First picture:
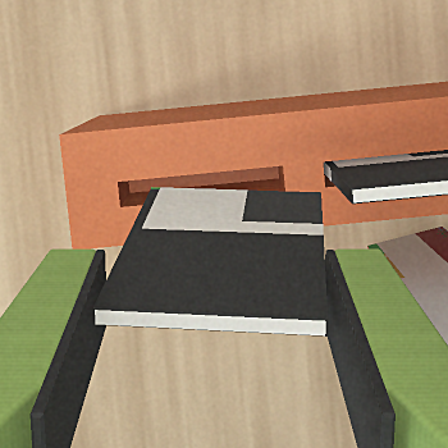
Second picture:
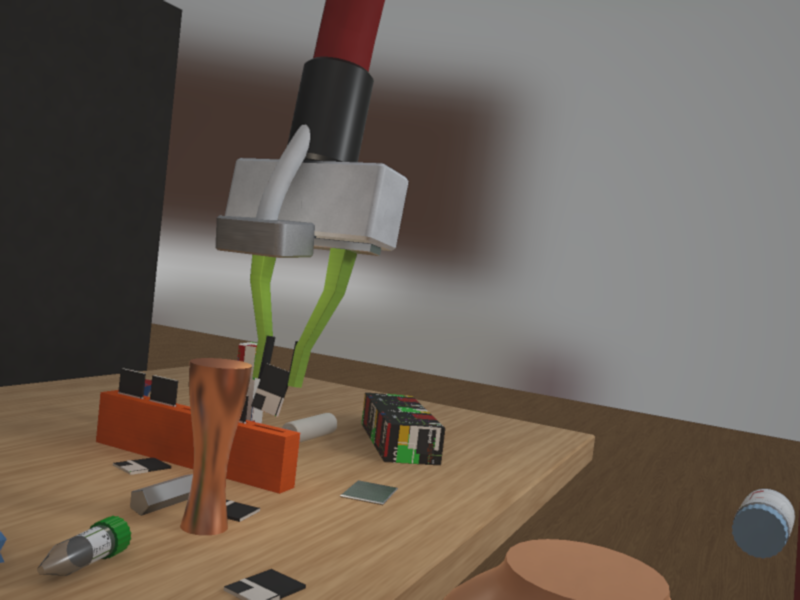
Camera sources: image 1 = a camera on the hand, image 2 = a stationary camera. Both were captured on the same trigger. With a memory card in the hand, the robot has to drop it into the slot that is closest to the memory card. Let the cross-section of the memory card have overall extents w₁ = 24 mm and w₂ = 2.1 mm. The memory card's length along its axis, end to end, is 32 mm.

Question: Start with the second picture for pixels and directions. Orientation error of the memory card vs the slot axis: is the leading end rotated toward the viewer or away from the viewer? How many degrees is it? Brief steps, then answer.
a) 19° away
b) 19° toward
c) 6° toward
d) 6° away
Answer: If it were straight, the memory card would be seen about 78° from end-on
It's seen about 84° from end-on
Its tail end leans 84 - 78 = 6° away from the viewer, so its leading end points toward the viewer
So: c
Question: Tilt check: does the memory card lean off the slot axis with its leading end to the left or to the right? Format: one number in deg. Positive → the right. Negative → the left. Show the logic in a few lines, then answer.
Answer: Leading end at (264, 411)
30 mm back along its center line: (278, 370)
If it were straight, that would be at (268, 369)
The difference has a component of 9.9 px to the right
At about 1.45 px/mm, that's 9.9 / 1.45 = 6.8 mm
Its tail end leans asin(6.8 / 30) = 13° that way, so its leading end points to the left
So: -13
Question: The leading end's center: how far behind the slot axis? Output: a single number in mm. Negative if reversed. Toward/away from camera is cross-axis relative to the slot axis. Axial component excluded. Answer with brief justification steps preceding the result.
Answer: Leading end at (264, 411), slot at (268, 428)
Gap along the axis ≈ 11.0 mm
Pushed straight in, it lands at (262, 427)
Its miss has a component of 1.0 px away from the viewer
Scale that way ≈ 0.34 px/mm
Offset = 1.0 / 0.34 = 2.9 mm
So: 2.9
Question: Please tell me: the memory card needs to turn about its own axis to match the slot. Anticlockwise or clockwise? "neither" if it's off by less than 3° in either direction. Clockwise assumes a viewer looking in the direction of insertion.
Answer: Anticlockwise
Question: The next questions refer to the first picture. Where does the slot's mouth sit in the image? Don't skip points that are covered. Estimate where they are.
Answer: (201, 186)
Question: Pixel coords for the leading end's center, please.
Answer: (235, 196)
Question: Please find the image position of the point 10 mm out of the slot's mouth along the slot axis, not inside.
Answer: (199, 198)
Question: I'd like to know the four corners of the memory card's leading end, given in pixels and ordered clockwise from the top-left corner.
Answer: (151, 186), (321, 191), (320, 205), (152, 200)
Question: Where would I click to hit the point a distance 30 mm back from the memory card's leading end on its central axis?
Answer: (210, 311)
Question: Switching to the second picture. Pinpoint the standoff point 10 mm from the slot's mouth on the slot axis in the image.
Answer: (270, 414)
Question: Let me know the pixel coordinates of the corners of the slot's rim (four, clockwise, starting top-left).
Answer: (251, 425), (255, 424), (285, 431), (282, 432)
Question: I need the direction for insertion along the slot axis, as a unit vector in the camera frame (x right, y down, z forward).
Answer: [-0.11, 0.99, 0.05]
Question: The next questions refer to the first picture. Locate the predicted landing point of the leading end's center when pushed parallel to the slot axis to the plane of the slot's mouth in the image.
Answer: (234, 183)
